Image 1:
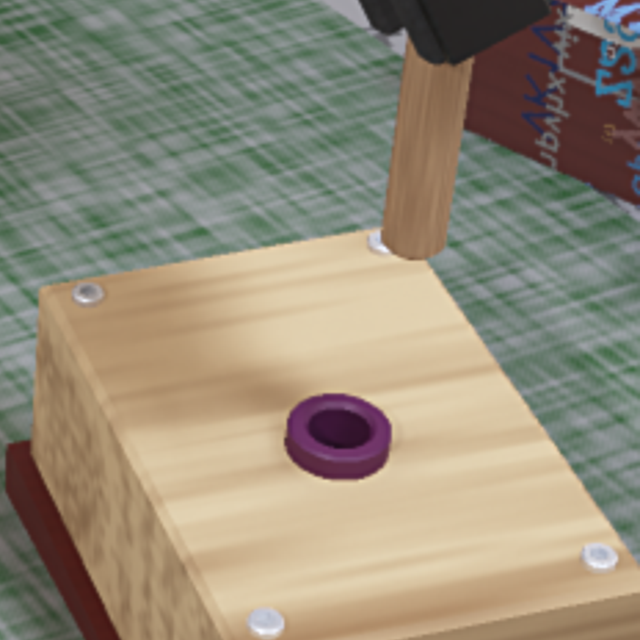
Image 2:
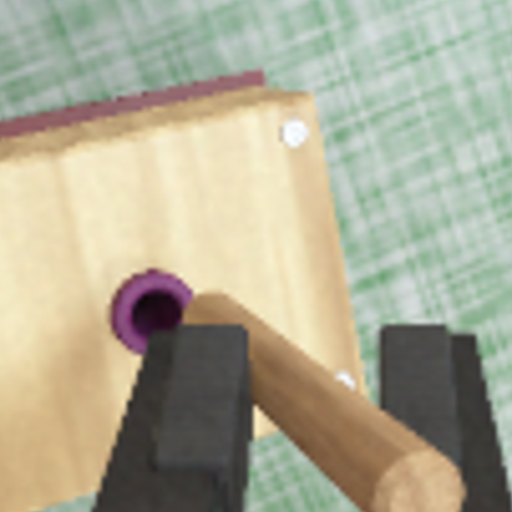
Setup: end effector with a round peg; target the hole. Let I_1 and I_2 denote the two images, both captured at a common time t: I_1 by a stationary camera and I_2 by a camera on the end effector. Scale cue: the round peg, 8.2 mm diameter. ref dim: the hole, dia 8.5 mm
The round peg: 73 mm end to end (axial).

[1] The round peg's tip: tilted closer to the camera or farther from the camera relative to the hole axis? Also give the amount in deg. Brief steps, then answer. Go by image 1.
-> If it were straight, the round peg would be seen about 53° from end-on
It's seen about 56° from end-on
Its back end leans 56 - 53 = 3° farther from the camera, so its tip points closer to the camera
=> 3° closer
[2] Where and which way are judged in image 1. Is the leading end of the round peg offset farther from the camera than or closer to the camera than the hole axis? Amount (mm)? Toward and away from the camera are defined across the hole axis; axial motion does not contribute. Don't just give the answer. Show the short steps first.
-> Image 1: tip at (411, 247), hole at (339, 424)
Image 2: tip at (209, 318), hole at (157, 316)
Let g be the gap along the axis, d the offset away from image 1's camera, and s the offset to the right in image 1
s ≈ 5.8 mm
In image 1 it looks 23.9 mm out along the axis: 0.76 g + 0.65 d - 0.01 s = 23.9
In image 2 it looks 5.6 mm out along the axis: 0.33 g - 0.85 d - 0.41 s = 5.6
Solving: g = 29.7 mm, d = 2.1 mm
=> 2.1 mm farther
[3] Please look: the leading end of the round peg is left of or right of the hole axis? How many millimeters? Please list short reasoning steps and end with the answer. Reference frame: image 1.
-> Tip at (411, 247), hole at (339, 424)
Gap along the axis ≈ 29.7 mm
Pushed straight in, it lands at (384, 421)
Its miss has a component of 43.8 px right
Scale that way ≈ 7.55 px/mm
Offset = 43.8 / 7.55 = 5.8 mm
=> 5.8 mm right
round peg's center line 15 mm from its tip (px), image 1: (425, 148)
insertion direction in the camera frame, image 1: [0.03, 0.77, 0.64]
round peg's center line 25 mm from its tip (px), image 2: (260, 362)
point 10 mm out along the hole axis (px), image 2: (174, 330)
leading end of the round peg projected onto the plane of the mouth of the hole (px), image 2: (155, 279)
